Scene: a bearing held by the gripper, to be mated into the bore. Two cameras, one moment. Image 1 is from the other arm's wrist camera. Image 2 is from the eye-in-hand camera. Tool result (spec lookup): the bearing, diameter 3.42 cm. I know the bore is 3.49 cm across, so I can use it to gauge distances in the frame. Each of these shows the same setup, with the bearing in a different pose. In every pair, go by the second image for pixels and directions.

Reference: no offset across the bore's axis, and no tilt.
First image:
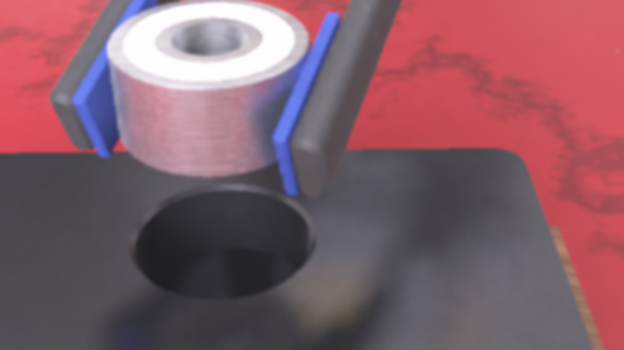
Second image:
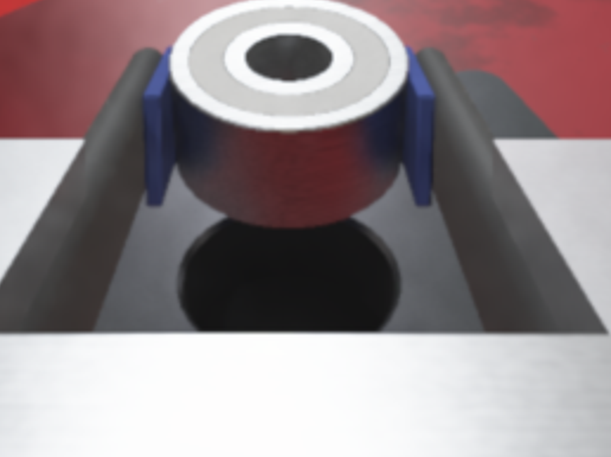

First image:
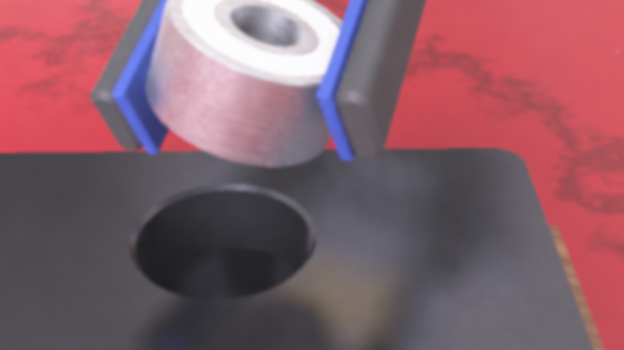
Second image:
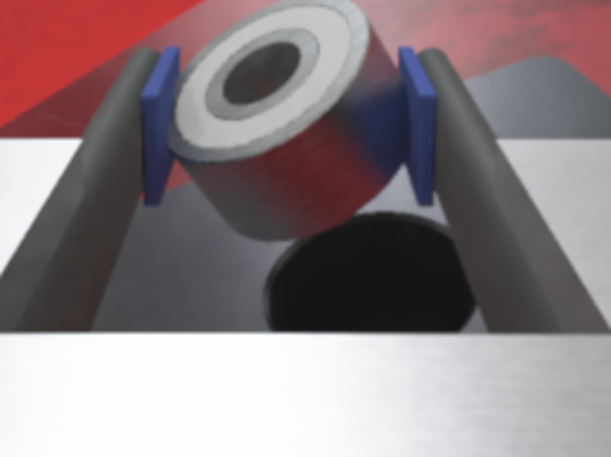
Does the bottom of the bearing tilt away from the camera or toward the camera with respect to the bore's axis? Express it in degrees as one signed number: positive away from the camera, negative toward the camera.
3
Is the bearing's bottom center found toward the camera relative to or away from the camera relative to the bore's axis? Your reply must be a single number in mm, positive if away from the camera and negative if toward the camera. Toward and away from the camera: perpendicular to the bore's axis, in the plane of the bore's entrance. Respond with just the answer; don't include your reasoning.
-1.3

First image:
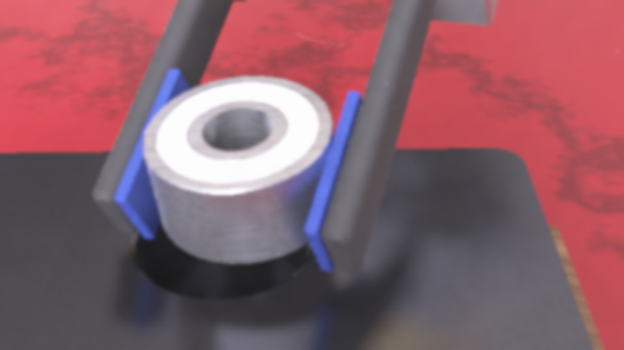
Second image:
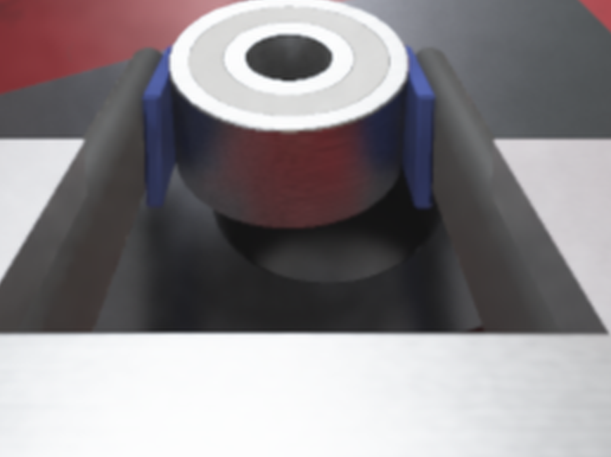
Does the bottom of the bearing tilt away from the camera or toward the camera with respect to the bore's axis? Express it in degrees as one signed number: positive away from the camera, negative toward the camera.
-7
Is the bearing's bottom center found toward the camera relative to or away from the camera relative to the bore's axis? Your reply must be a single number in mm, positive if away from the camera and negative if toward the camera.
-0.8

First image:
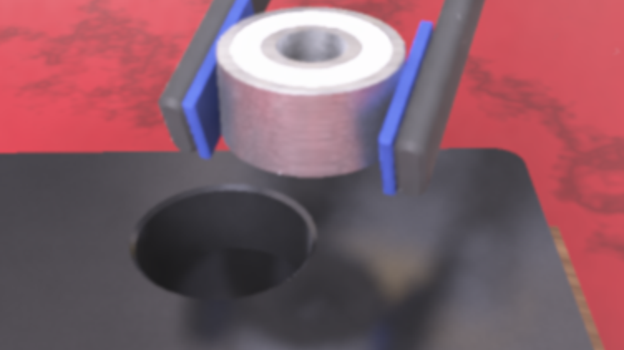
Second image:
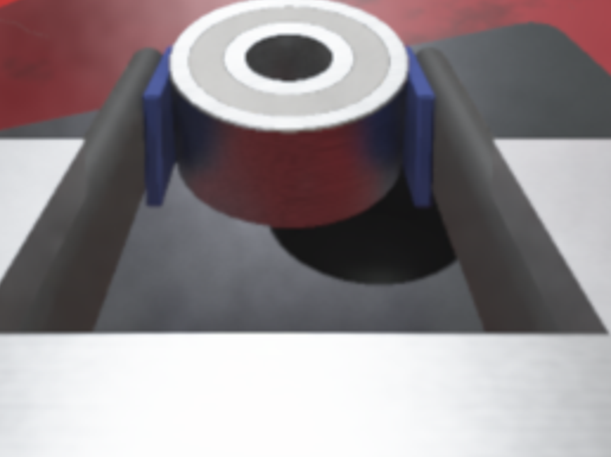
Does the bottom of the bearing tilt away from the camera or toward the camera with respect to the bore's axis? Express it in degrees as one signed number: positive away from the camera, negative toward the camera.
0
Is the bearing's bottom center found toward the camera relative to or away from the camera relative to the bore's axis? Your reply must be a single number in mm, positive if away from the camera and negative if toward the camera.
-12.7

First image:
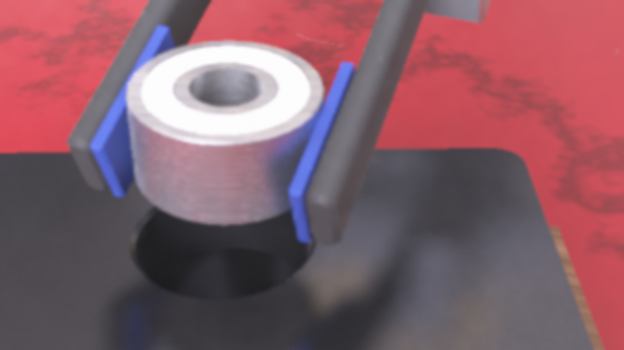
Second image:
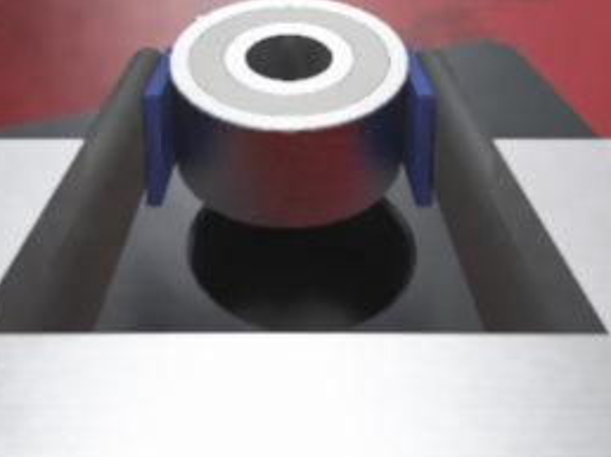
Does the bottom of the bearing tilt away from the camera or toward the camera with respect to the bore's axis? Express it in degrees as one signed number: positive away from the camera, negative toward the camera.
-1
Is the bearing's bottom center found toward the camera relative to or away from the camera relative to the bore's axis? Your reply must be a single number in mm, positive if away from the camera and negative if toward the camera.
1.0
